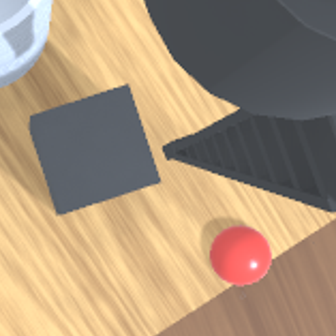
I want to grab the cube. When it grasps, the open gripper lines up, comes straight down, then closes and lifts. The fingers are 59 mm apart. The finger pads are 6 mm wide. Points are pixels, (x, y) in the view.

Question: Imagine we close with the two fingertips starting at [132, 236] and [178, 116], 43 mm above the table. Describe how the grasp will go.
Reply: It slips out as the fingers close.
